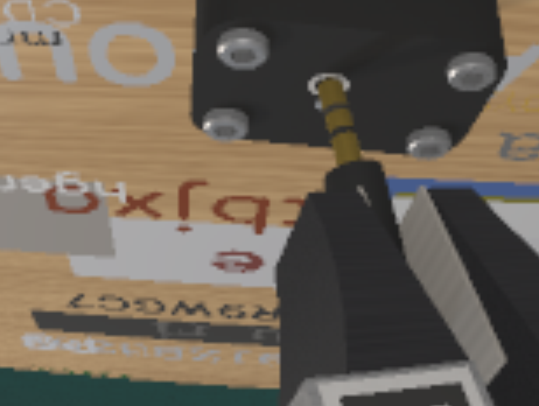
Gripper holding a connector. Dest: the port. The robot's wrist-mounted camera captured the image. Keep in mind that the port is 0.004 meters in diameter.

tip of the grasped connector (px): (328, 83)
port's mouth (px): (328, 85)
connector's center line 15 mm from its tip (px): (354, 181)
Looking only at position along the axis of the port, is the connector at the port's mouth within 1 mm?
yes
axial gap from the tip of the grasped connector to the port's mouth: 1 mm
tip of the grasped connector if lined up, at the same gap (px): (328, 90)
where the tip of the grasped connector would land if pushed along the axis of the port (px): (328, 77)
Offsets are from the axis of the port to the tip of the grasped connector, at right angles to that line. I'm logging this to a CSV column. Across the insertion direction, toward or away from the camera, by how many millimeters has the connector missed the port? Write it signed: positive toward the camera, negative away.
2
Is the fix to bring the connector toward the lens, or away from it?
Away from the lens, 2 mm.
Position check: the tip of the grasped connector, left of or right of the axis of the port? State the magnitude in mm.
0 mm
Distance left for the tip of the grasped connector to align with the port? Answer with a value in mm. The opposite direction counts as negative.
0
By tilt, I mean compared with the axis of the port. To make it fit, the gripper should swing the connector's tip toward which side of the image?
Right
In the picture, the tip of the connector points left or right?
left
